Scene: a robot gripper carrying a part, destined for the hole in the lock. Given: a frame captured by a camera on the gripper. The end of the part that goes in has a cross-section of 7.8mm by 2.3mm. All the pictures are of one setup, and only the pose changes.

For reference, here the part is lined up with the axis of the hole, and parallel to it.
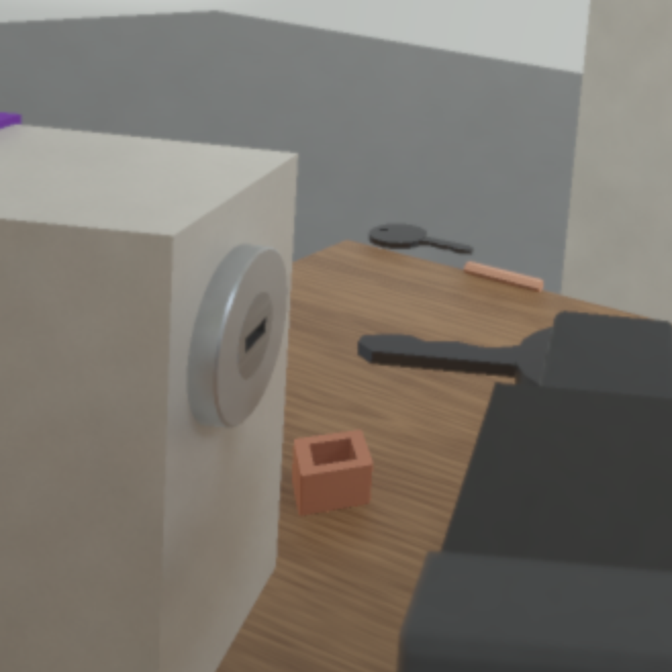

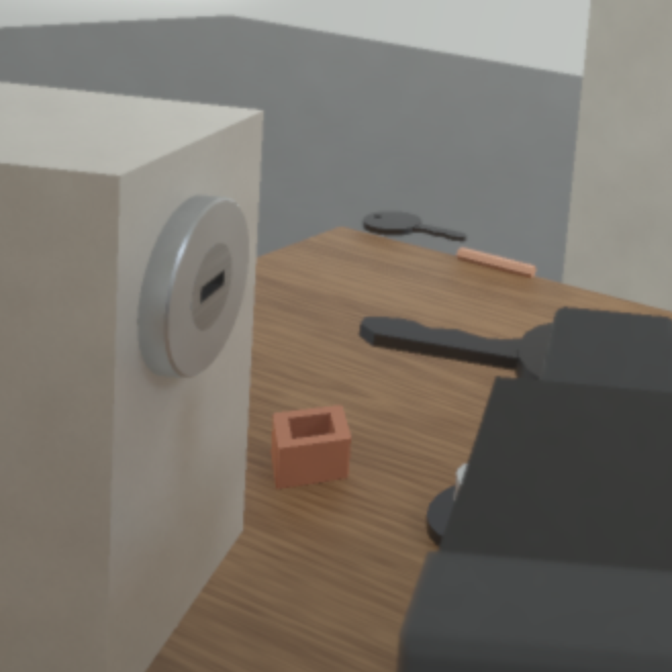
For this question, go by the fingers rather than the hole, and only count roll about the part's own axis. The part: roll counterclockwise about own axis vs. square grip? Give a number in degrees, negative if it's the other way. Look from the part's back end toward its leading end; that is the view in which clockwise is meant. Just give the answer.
0
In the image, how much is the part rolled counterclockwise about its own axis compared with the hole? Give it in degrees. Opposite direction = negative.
0
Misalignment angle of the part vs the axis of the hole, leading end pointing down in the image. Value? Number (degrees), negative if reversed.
-4
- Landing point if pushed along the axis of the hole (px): (211, 310)
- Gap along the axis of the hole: 24.1 mm

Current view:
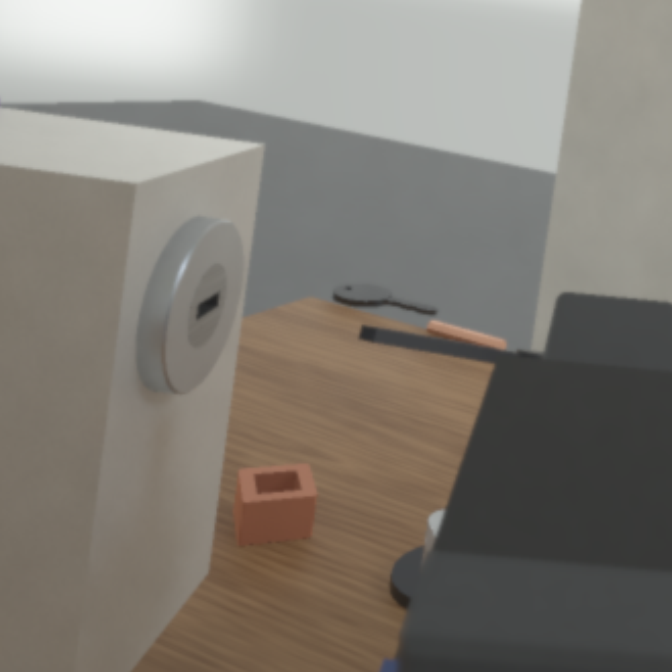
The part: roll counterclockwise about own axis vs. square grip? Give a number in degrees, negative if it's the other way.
-25
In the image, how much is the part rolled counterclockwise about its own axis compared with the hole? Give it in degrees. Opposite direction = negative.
-18
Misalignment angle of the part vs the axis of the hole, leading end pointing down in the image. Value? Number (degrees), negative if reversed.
-2
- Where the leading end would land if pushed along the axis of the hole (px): (198, 310)
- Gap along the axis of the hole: 26.3 mm

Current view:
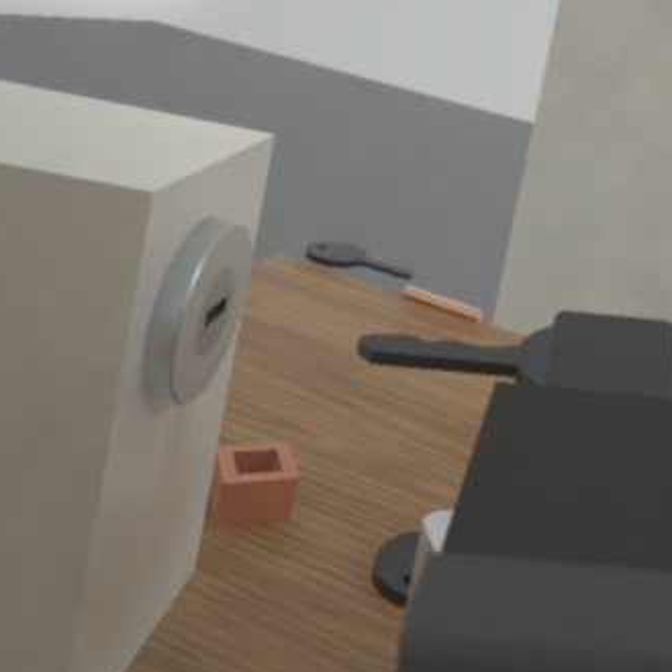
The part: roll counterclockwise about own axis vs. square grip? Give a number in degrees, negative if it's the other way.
1
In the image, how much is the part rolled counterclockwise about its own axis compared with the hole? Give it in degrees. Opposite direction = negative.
4
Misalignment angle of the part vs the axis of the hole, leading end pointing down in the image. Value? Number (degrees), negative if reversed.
5
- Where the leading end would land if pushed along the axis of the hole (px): (222, 320)
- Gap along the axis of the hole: 22.0 mm

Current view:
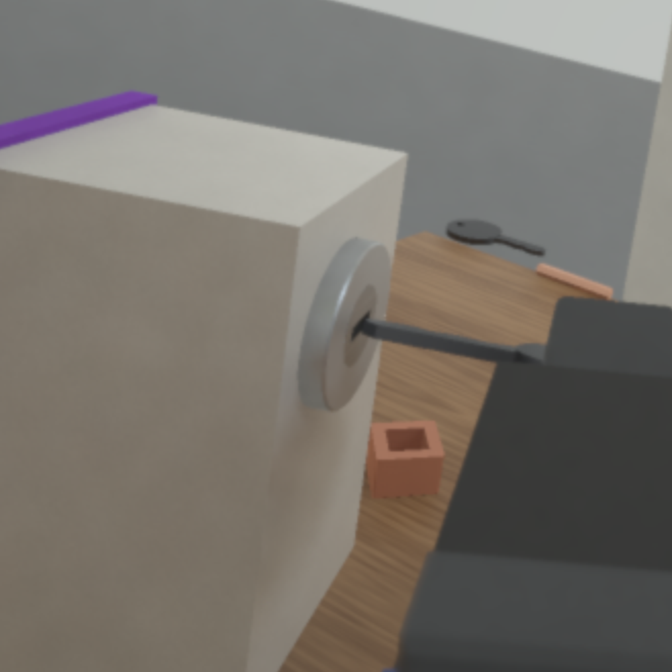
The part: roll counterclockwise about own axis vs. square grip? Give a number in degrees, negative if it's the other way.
-19
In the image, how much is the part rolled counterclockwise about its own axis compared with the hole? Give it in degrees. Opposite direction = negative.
-19
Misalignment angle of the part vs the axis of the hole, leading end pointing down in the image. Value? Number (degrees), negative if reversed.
0
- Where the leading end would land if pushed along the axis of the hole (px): (354, 324)
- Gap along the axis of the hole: 1.8 mm

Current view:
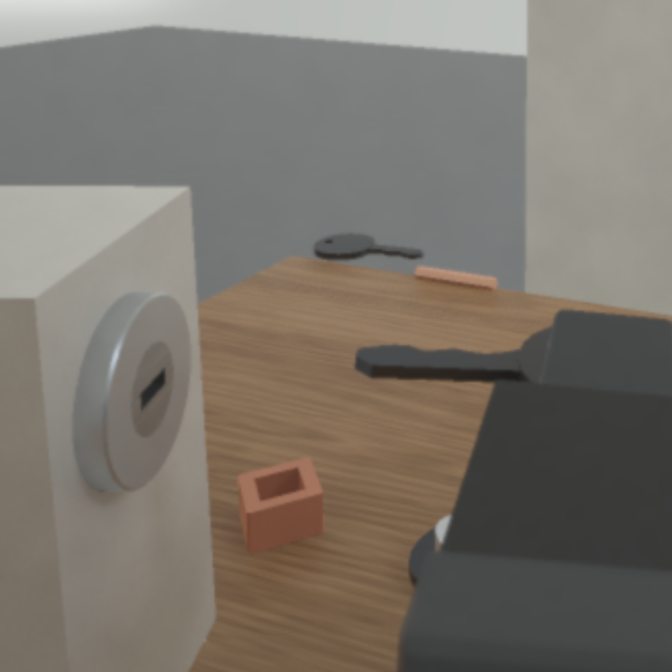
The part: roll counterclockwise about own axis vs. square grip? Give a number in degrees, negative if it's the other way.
2
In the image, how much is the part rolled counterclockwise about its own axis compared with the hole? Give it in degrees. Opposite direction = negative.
1
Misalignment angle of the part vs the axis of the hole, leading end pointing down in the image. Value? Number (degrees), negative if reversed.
-3
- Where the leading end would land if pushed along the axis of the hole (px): (169, 360)
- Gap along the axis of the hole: 28.6 mm

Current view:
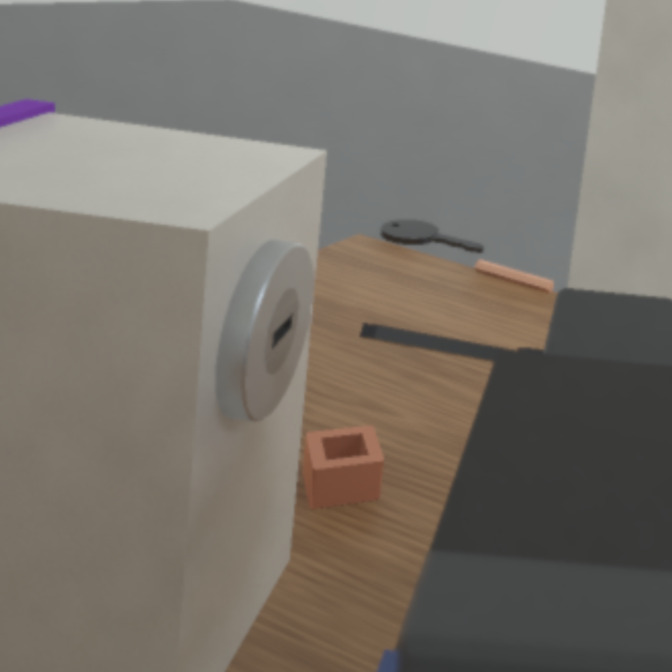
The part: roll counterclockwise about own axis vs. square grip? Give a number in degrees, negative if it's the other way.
-30
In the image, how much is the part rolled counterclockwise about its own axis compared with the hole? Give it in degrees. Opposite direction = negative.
-30
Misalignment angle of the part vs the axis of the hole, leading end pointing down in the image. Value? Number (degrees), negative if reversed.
-3
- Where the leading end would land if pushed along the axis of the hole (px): (284, 320)
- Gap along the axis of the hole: 12.8 mm

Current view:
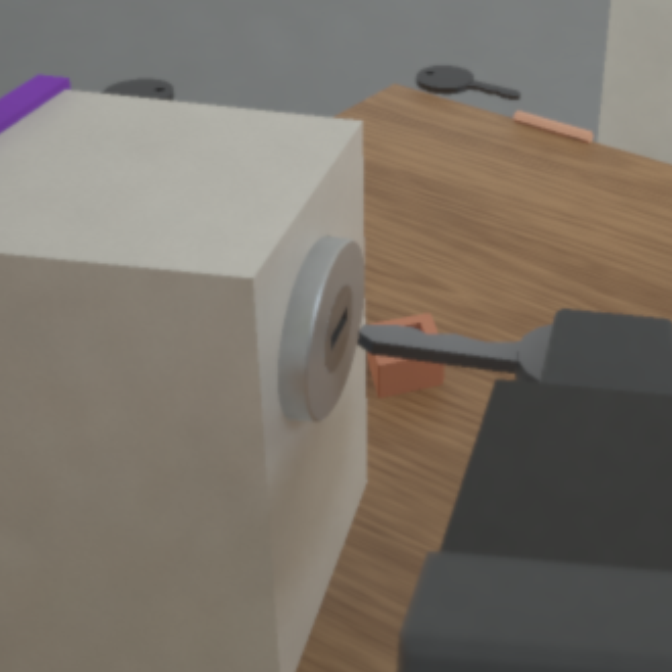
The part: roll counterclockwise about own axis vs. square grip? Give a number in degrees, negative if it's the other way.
0
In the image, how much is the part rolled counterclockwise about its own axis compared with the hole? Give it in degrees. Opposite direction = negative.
-14
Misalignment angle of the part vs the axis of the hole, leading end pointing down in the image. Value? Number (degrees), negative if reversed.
-2
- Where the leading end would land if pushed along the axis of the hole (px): (341, 333)
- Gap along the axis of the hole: 2.9 mm
